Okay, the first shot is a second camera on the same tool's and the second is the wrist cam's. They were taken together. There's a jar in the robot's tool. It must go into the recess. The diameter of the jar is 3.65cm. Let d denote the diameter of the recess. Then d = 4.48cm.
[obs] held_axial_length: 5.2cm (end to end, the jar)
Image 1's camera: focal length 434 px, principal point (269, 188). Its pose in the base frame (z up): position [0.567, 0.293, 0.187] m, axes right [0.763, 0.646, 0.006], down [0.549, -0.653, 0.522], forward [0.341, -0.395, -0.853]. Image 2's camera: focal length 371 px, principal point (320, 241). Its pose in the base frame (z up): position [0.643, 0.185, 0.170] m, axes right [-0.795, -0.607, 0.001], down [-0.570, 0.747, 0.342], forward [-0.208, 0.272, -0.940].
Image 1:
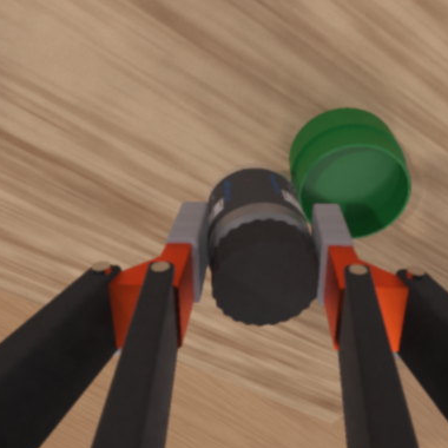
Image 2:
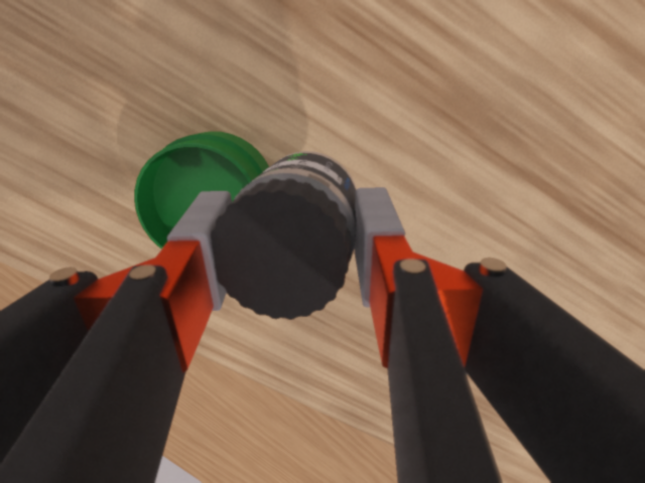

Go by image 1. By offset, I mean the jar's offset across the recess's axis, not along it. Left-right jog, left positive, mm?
-42.6 mm
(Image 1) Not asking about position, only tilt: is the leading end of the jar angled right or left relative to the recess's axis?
left
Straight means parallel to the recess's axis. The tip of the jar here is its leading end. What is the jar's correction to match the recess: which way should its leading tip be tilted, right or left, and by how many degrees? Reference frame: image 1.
Right, 7 degrees
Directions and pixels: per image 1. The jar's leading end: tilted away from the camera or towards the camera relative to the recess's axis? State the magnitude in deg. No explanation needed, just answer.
away, 1 degree
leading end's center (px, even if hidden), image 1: (251, 200)
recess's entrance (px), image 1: (354, 195)
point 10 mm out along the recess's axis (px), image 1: (358, 208)
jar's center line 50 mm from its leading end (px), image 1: (266, 281)
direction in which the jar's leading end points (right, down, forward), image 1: [-0.13, -0.49, 0.86]
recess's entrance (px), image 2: (196, 207)
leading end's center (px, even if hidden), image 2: (309, 200)
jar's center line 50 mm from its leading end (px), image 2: (279, 256)
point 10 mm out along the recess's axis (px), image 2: (188, 214)
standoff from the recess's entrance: 2.2 mm
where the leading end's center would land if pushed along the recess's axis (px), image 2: (309, 198)
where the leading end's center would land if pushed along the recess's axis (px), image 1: (251, 197)
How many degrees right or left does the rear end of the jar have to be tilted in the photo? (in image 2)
7° right.
